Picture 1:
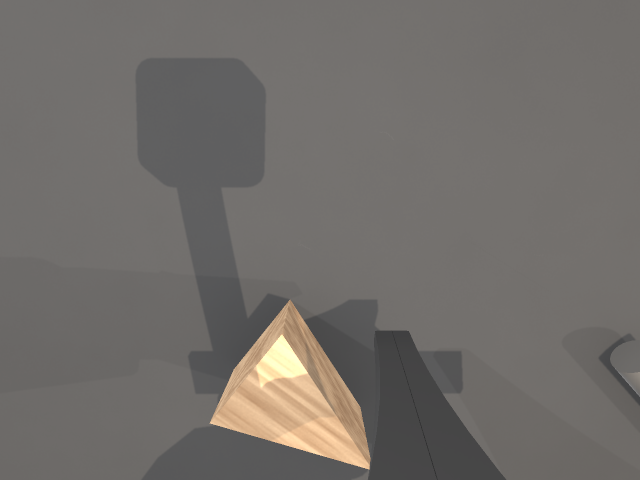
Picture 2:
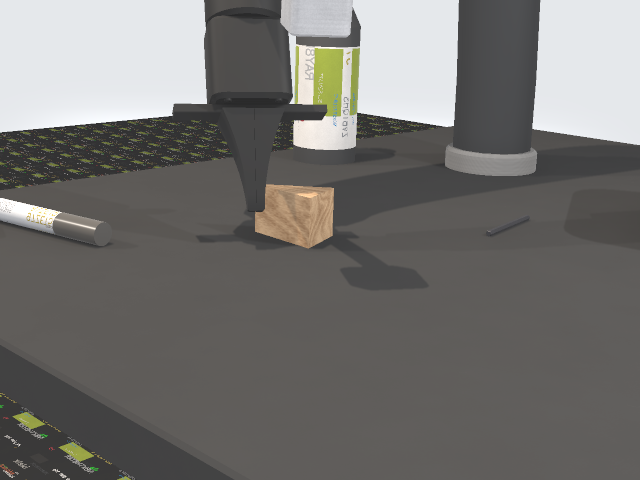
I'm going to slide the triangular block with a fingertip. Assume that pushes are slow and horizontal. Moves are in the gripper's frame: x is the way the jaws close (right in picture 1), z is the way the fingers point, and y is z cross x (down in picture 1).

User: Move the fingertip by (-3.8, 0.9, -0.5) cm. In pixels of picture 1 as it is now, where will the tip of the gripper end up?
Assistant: (279, 361)

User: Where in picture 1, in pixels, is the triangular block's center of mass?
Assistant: (292, 381)

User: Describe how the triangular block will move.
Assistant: It slides, and turns counterclockwise by about 30° (seen from above).
